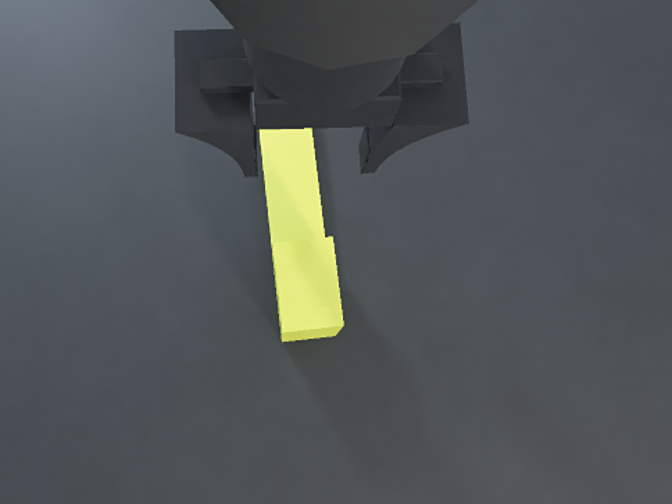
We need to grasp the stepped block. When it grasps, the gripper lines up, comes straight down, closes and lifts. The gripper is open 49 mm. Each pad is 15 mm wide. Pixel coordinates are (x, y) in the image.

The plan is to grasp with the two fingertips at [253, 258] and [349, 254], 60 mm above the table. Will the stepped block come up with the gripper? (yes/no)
yes
